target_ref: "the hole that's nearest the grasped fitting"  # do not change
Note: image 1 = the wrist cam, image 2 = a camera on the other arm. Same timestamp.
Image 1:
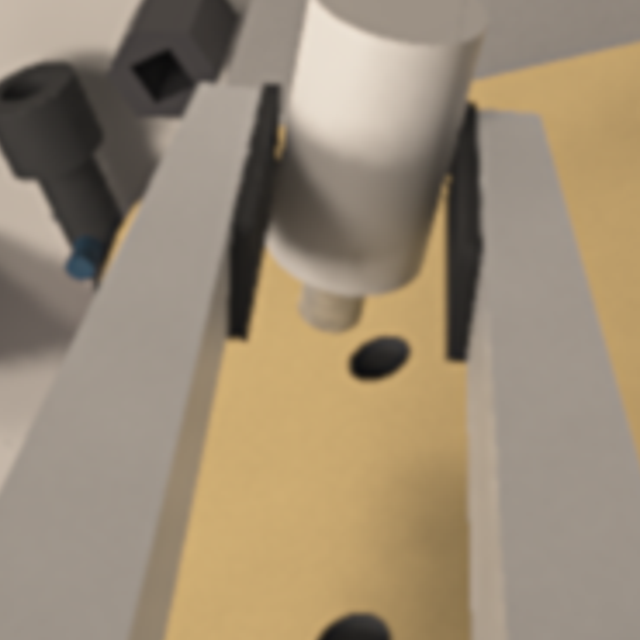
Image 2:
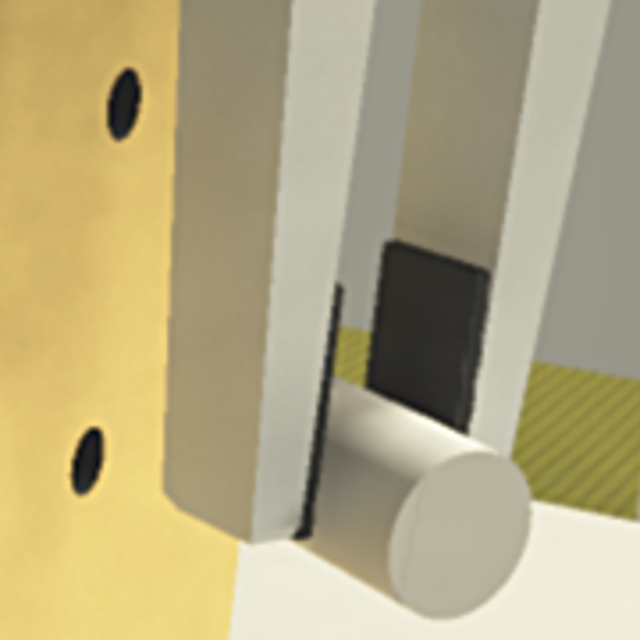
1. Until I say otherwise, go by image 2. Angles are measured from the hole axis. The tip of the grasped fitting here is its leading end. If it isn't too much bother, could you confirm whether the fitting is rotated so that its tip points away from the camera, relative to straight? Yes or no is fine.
Yes
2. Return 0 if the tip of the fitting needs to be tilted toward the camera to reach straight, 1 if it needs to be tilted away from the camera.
0
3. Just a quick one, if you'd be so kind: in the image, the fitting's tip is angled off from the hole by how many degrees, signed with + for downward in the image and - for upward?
-10°
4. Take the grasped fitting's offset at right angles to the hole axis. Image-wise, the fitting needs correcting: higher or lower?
Lower
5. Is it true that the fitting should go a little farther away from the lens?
Yes
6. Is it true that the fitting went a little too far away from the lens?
No
